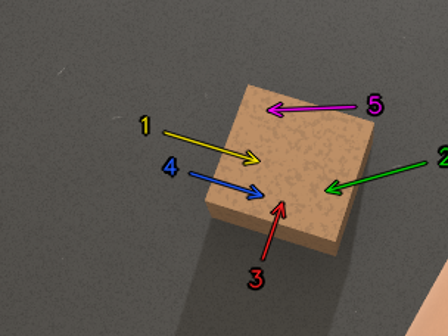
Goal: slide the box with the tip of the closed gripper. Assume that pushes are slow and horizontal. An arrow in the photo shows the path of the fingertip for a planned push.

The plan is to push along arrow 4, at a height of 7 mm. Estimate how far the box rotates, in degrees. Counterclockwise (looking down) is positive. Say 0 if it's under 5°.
9
